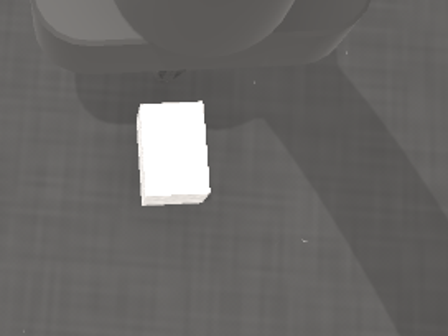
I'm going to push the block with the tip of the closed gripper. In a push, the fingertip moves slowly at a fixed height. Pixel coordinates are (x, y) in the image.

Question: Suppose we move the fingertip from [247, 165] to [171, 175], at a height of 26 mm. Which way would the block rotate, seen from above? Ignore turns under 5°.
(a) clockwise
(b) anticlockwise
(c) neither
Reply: a
